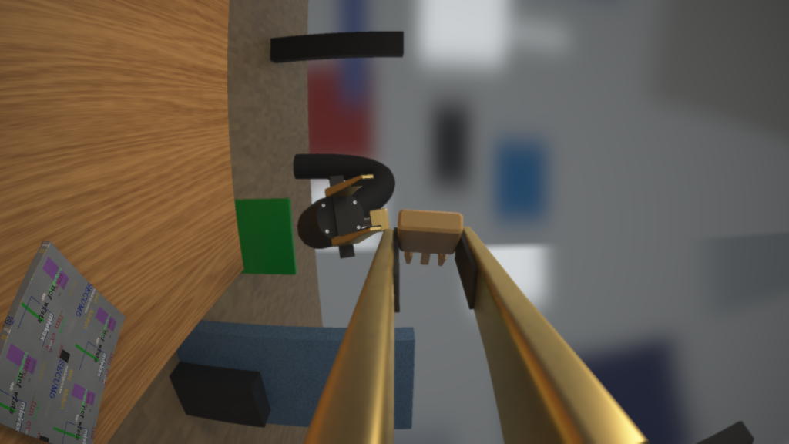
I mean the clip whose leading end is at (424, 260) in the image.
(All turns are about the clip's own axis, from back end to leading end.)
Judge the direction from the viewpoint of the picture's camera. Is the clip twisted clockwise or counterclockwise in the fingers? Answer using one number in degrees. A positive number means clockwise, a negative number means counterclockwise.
+6

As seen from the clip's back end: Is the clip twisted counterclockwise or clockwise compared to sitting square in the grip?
Clockwise

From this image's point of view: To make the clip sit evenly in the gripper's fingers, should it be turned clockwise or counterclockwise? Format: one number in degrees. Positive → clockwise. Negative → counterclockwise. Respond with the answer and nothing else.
-6
